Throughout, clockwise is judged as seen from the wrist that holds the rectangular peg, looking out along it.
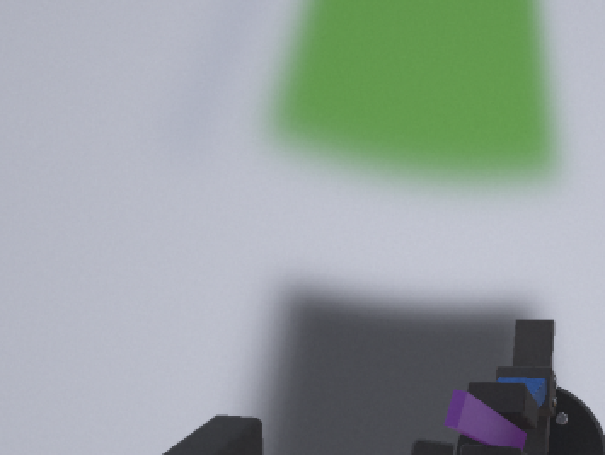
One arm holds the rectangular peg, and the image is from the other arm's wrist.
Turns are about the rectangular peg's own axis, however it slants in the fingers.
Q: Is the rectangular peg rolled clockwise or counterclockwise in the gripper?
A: Counterclockwise
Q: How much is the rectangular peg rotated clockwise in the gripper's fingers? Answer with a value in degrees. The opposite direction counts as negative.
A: -9.7
